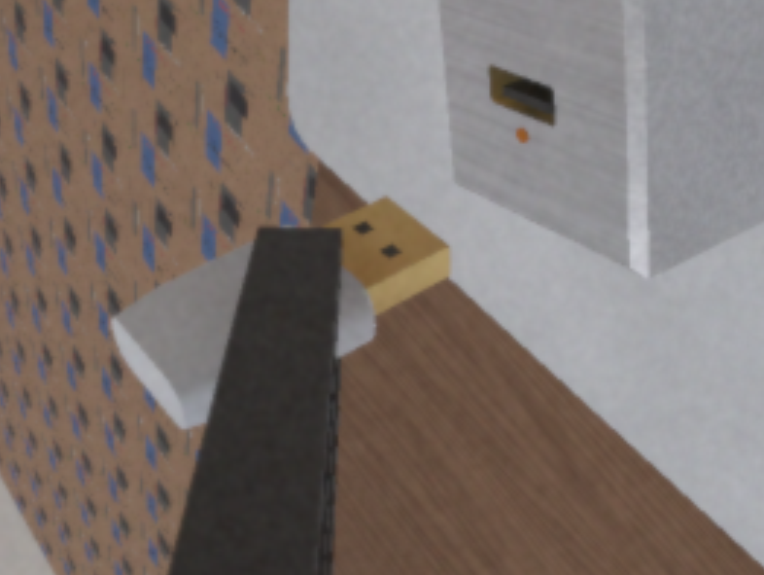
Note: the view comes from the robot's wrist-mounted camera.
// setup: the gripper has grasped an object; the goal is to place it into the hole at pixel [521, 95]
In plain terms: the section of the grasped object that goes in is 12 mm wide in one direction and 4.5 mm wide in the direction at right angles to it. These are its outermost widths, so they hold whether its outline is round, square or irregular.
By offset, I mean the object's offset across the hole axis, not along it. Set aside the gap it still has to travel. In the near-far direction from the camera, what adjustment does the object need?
Move it farther from the camera.

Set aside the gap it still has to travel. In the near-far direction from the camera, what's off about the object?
It's too near the camera.

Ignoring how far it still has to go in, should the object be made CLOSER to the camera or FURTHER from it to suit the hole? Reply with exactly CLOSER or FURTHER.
FURTHER

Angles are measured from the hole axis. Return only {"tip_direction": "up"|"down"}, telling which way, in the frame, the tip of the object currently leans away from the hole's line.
{"tip_direction": "up"}

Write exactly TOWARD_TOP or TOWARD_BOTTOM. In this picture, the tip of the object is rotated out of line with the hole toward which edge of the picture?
TOWARD_TOP

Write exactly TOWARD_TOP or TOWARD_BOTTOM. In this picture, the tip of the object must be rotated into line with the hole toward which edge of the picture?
TOWARD_BOTTOM

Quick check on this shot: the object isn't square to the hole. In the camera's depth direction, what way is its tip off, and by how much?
Toward the camera, 3°

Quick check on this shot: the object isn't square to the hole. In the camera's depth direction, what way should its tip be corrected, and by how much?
Away from the camera, 3°

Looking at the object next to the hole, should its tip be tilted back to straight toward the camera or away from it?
Its tip should be tilted back away from the camera.

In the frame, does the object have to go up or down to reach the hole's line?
It has to go up in the frame.

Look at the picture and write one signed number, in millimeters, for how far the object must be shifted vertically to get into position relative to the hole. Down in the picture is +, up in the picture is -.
-11 mm

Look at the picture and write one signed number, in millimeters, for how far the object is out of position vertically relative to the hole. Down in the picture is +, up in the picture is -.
+11 mm

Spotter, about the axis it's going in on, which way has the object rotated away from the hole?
Clockwise

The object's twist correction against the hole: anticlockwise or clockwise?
The twist correction is anticlockwise.

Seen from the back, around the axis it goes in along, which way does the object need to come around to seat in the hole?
Counterclockwise
